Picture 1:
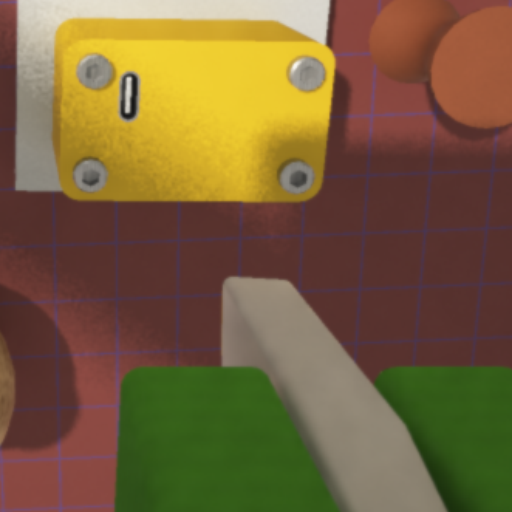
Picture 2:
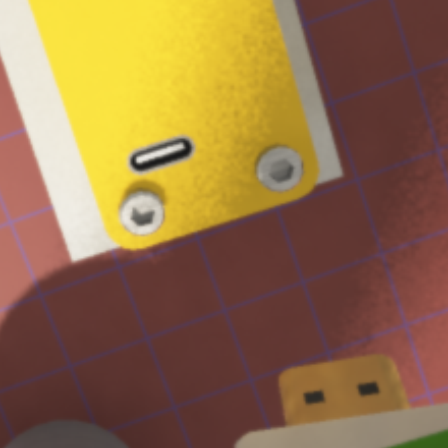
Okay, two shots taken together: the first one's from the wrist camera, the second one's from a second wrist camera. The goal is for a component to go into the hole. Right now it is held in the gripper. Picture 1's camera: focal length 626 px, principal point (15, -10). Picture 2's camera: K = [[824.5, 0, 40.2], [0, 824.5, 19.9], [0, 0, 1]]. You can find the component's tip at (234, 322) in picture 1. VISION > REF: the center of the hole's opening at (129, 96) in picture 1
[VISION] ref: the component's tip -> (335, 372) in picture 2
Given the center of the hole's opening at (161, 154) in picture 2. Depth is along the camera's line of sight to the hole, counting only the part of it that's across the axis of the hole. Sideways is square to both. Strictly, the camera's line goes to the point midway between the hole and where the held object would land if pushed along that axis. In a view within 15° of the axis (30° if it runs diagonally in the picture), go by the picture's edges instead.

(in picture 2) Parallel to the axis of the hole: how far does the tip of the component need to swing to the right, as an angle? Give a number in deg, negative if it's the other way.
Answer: -12

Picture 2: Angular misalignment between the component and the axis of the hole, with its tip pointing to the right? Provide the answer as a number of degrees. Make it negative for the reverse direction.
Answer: 12

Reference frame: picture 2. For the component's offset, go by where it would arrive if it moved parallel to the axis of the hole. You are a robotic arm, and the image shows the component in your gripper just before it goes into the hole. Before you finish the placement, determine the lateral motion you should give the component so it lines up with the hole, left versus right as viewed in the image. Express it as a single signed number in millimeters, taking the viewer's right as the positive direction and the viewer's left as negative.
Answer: -4.5 mm

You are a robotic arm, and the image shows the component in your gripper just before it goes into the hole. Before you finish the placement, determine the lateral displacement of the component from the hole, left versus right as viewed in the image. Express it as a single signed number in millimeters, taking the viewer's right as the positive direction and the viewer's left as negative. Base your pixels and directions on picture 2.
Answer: +4.5 mm

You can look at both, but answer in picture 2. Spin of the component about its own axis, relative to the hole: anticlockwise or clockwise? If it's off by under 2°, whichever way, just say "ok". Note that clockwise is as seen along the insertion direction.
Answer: ok

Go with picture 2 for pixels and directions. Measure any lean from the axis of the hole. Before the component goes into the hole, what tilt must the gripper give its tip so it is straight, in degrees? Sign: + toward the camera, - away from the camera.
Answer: -4°

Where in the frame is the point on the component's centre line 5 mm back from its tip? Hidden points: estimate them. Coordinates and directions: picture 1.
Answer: (248, 350)

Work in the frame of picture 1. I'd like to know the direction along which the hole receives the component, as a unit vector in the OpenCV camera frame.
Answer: [-0.02, -0.17, 0.99]

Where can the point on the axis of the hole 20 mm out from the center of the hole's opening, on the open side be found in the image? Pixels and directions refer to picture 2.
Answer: (189, 214)

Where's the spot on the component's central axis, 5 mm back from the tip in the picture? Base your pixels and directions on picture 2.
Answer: (350, 426)

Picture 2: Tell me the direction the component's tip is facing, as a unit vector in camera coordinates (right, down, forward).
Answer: [0.14, -0.33, 0.93]

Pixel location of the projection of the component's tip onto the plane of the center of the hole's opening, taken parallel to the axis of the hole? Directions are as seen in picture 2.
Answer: (192, 143)

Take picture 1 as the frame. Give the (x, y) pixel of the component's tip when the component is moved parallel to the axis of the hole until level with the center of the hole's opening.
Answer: (129, 120)

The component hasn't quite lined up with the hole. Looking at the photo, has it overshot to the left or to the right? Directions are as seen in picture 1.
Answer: It has overshot to the left.

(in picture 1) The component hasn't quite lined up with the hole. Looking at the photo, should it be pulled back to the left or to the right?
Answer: It should be pulled back to the right.
